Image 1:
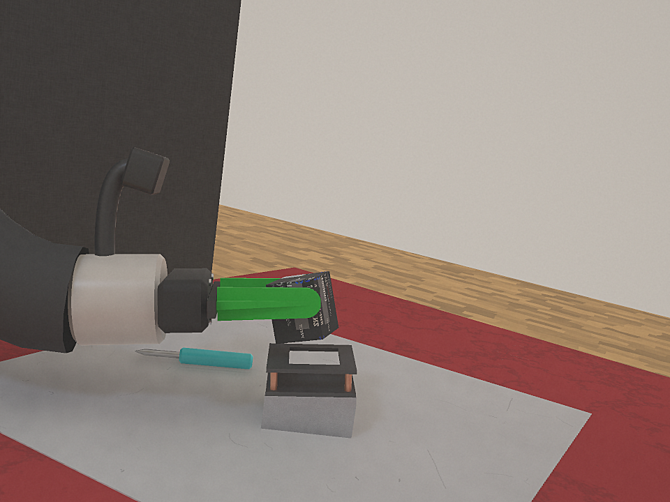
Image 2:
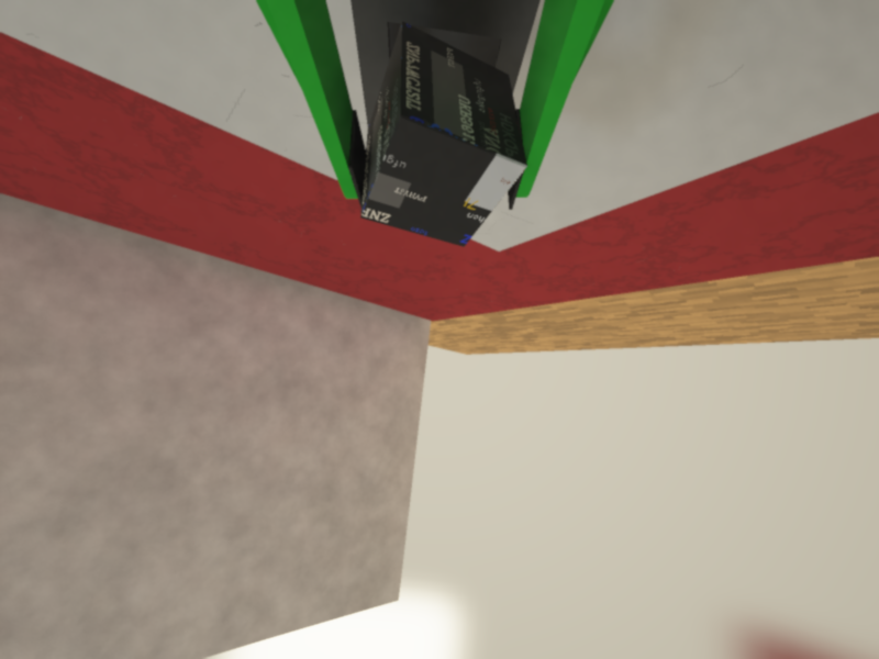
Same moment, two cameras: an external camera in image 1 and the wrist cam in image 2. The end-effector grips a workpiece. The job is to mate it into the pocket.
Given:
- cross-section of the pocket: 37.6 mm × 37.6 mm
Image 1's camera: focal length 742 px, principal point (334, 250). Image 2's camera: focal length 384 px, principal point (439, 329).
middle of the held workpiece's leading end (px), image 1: (308, 335)
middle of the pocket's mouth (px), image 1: (314, 355)
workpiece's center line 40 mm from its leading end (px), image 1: (299, 283)
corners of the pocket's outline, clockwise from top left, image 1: (289, 347), (338, 348), (340, 364), (288, 363)
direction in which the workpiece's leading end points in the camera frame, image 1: [0.16, 0.98, 0.08]
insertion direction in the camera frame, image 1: [-0.04, 0.98, 0.19]
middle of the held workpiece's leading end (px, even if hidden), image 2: (434, 102)
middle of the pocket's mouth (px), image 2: (440, 82)
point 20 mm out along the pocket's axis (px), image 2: (434, 125)
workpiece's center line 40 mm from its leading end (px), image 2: (438, 184)
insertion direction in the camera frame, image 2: [0.10, -0.95, 0.29]
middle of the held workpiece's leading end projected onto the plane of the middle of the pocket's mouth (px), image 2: (438, 68)
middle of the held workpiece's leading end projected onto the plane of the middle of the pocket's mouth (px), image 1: (307, 356)
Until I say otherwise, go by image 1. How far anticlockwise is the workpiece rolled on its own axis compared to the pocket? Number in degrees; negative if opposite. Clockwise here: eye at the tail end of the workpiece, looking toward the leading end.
-20
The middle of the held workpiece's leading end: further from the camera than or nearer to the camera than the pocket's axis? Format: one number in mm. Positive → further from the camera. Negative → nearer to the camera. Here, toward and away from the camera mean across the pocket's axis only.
-1
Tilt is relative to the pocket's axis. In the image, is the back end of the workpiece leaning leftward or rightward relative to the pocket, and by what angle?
Leftward, 11°
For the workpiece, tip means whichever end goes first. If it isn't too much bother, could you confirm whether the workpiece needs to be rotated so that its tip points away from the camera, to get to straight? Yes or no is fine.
Yes
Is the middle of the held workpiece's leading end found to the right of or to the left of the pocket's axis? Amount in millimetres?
left, 5 mm
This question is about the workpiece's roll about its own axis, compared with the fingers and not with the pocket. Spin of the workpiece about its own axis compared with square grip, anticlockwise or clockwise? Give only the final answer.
clockwise
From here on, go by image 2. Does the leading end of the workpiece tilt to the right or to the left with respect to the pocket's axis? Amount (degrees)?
left, 6°
